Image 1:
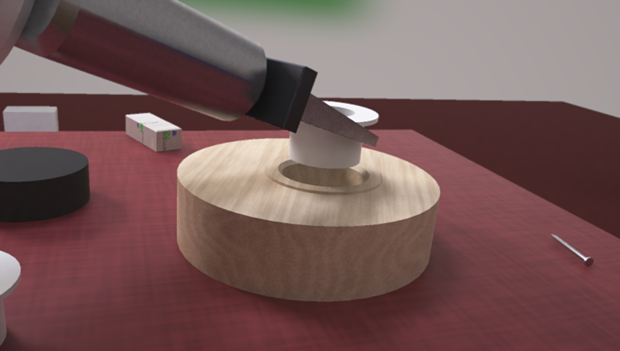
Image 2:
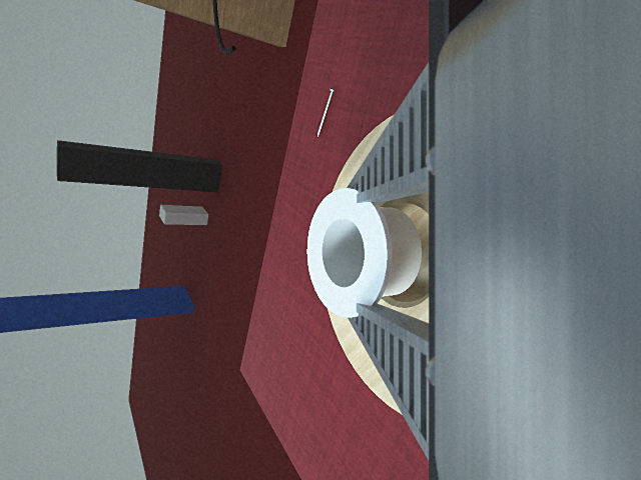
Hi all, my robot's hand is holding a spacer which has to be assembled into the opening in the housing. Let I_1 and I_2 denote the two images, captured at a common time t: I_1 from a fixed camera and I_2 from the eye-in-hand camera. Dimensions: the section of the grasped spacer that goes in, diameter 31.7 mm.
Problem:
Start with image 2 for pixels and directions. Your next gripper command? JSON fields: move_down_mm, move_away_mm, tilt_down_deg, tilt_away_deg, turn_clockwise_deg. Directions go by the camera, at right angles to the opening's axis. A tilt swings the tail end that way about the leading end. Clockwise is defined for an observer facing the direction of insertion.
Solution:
{"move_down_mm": 0.6, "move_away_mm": 1.1, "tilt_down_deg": 0, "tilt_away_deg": 0, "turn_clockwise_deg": 0}

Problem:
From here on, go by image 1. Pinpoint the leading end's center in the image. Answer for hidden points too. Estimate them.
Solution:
(324, 157)

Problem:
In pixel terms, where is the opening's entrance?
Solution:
(323, 171)

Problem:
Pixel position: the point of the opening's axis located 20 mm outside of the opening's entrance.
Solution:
(327, 127)

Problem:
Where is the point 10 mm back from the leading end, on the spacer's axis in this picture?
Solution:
(326, 135)

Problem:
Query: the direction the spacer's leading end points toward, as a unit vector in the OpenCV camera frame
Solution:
[-0.08, 0.95, 0.31]

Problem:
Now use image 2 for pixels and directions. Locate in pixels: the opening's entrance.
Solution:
(398, 252)

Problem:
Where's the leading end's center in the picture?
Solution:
(387, 251)

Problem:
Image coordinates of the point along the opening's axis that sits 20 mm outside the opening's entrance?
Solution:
(357, 253)

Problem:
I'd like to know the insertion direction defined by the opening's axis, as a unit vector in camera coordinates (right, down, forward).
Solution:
[0.82, 0.00, 0.57]

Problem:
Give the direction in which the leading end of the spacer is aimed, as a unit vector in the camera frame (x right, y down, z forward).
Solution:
[0.82, -0.01, 0.57]

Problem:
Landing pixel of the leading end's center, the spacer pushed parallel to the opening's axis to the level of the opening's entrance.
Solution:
(400, 251)

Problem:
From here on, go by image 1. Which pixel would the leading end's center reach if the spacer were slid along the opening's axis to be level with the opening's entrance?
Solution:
(322, 171)

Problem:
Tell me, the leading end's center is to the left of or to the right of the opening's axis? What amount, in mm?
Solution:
0.3 mm left

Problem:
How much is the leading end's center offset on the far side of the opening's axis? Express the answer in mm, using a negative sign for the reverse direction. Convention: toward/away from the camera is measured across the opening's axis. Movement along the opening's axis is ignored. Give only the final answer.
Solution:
-1.2

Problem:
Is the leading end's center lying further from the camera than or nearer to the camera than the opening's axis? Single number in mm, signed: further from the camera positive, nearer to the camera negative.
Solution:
-1.2
